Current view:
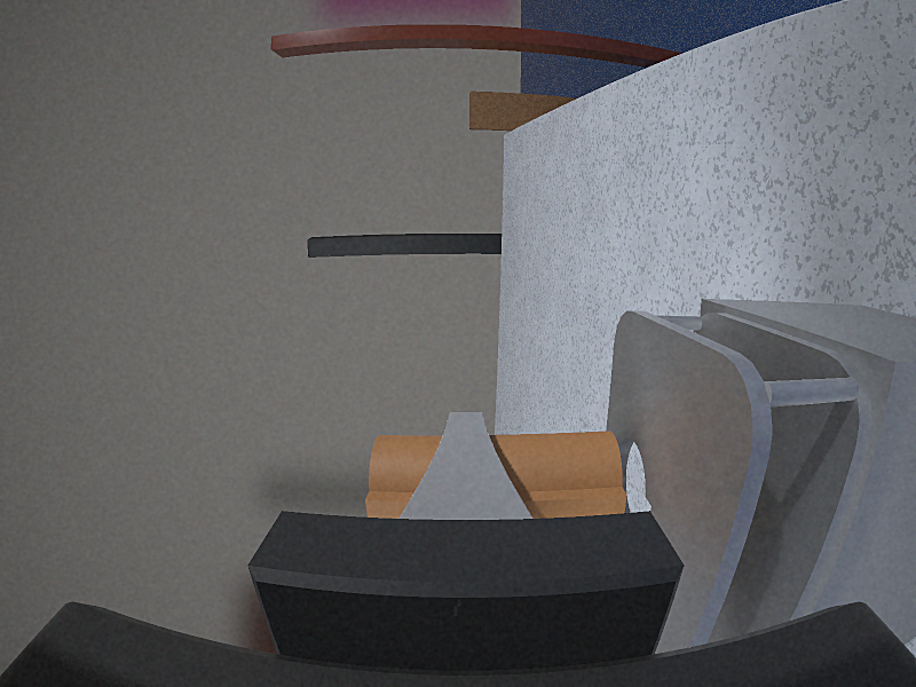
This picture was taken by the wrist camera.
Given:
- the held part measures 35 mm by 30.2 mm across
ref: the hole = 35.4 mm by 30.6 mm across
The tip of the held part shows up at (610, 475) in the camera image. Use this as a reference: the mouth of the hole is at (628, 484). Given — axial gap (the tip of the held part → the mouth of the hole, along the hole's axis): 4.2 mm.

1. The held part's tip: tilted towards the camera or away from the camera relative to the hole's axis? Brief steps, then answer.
If it were straight, the held part would be seen about 73° from end-on
It's seen about 75° from end-on
Its back end leans 75 - 73 = 2° away from the camera, so its tip points towards the camera
=> towards

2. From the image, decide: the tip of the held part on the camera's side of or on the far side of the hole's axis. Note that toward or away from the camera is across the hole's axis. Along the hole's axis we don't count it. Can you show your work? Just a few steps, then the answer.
Tip at (610, 475), hole at (628, 484)
Gap along the axis ≈ 4.2 mm
Pushed straight in, it lands at (621, 474)
Its miss has a component of 5.8 px away from the camera
Scale that way ≈ 0.99 px/mm
Offset = 5.8 / 0.99 = 5.9 mm
=> far side

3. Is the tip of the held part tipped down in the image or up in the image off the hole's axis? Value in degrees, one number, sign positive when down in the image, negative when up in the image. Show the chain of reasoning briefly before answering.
Tip at (610, 475)
50 mm back along its center line: (460, 480)
If it were straight, that would be at (460, 479)
The difference has a component of 0.9 px down in the image
At about 3.03 px/mm, that's 0.9 / 3.03 = 0.3 mm
Its back end leans asin(0.3 / 50) = 0° that way
=> 0

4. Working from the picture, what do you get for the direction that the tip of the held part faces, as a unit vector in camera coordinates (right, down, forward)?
[1.00, -0.02, -0.05]
